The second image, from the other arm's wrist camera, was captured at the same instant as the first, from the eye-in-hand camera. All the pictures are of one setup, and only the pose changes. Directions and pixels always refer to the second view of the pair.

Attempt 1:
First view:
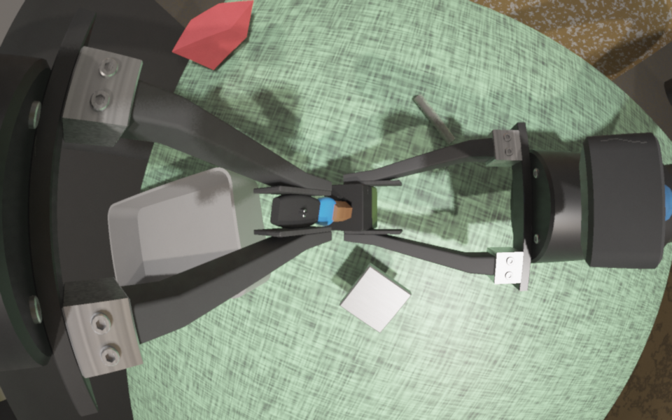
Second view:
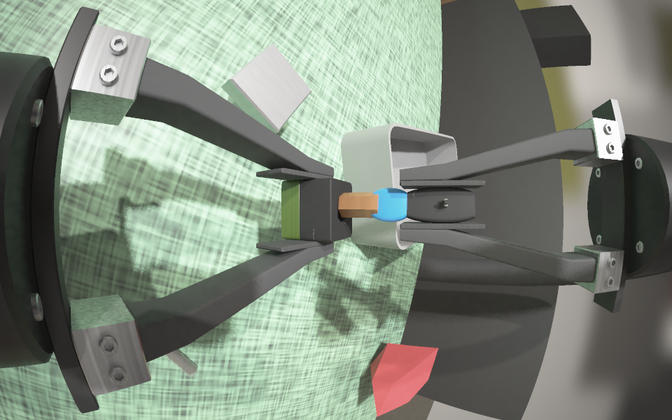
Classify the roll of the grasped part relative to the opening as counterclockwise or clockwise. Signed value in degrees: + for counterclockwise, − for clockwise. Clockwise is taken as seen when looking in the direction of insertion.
-10
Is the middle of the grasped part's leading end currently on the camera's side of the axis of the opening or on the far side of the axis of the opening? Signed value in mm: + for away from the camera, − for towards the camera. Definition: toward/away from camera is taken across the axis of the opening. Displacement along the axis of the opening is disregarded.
-1
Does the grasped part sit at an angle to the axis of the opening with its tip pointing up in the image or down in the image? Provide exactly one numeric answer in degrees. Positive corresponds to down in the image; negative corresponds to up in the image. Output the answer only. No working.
0
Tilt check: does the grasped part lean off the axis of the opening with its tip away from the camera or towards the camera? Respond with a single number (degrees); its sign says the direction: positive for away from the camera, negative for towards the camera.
-2

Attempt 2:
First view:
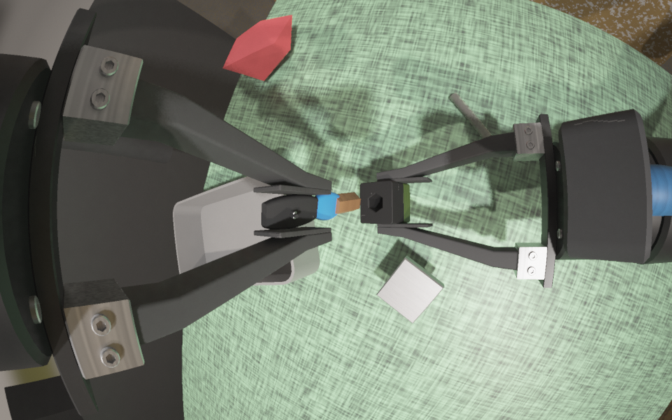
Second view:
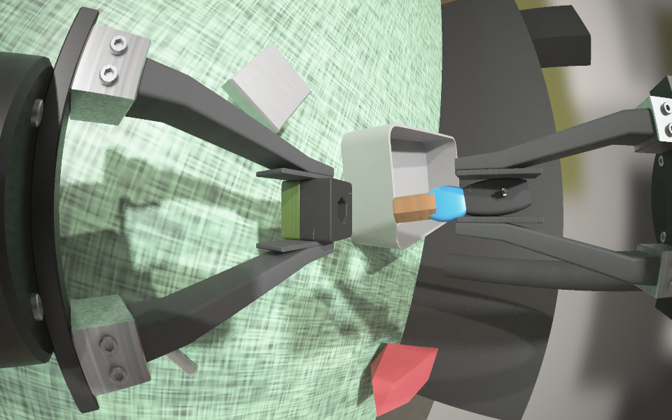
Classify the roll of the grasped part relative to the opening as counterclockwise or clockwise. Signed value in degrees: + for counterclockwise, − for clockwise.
-16
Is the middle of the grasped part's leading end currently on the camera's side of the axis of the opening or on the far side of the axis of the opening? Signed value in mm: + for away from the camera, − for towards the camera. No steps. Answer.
-2
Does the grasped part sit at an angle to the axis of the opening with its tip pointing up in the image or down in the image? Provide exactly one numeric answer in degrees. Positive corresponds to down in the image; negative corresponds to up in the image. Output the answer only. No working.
+7
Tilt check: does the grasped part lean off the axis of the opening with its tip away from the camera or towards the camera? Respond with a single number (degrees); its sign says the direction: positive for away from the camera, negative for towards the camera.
-2

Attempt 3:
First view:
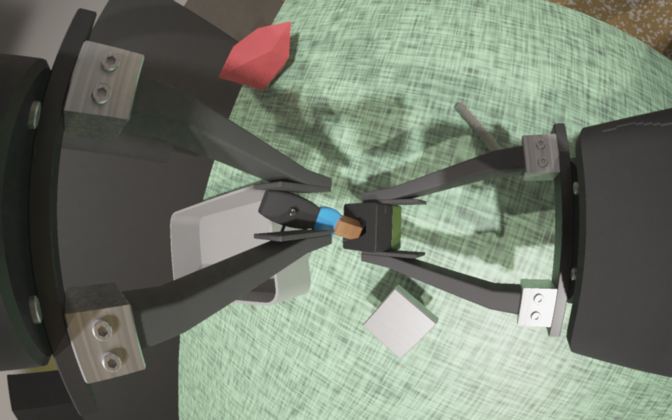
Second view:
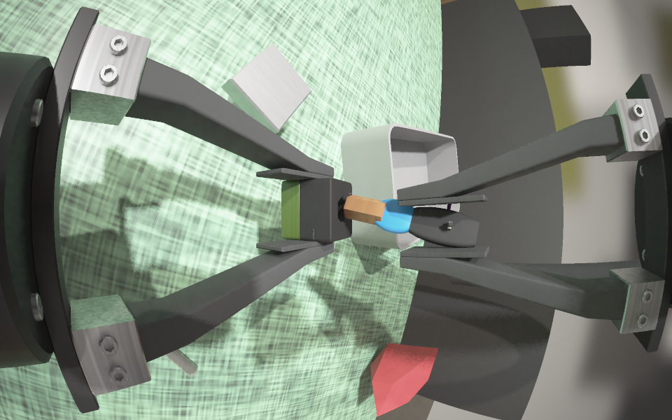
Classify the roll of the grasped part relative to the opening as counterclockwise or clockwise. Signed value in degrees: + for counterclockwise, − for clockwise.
-18
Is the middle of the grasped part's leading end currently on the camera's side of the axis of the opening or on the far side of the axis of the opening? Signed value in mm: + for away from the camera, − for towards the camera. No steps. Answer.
0
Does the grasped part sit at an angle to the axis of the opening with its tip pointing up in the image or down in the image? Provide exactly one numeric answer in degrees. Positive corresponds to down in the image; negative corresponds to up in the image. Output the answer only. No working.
-12
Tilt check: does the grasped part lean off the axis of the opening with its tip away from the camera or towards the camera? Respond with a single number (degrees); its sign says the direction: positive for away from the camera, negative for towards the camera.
0

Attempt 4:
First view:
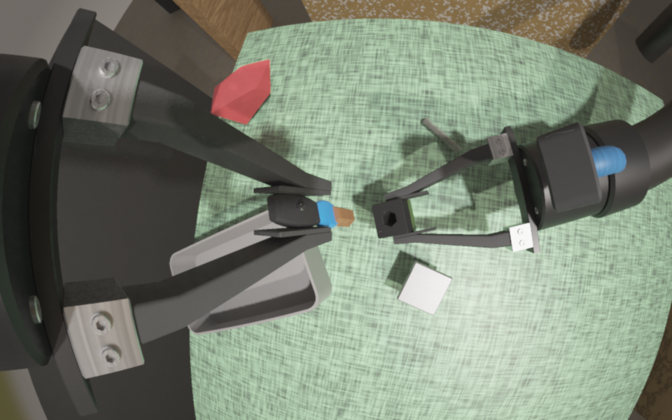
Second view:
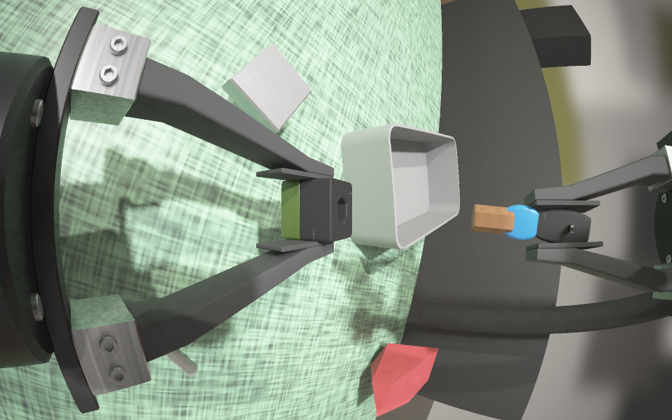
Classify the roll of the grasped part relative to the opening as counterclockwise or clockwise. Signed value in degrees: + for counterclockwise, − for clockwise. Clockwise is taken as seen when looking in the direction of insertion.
+5
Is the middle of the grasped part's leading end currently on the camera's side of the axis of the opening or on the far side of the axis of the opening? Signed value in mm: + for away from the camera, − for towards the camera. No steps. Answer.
+3
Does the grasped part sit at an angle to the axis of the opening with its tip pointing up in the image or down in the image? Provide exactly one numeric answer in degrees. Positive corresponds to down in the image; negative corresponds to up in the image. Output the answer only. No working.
-5
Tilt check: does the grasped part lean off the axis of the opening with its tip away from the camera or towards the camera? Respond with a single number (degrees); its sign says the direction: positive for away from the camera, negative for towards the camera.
0

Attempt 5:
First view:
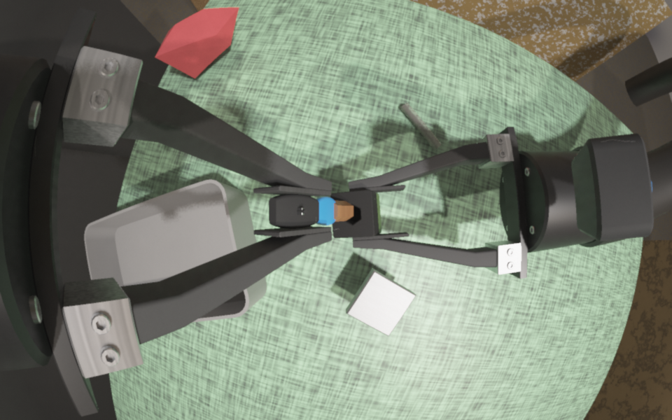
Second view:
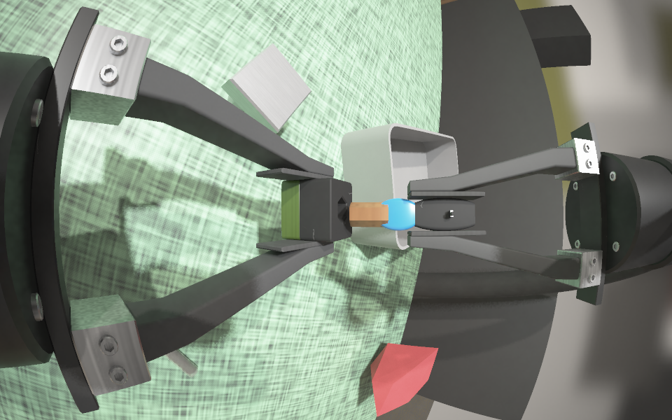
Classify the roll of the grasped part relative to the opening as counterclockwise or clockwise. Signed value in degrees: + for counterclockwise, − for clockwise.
-4
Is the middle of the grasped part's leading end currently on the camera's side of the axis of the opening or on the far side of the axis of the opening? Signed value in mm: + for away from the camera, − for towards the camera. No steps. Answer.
+2
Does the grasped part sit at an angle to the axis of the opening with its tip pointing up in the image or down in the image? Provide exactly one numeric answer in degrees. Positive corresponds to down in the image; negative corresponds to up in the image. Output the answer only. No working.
0
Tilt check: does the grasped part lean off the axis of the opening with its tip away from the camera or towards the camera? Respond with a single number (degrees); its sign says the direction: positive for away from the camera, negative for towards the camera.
-13
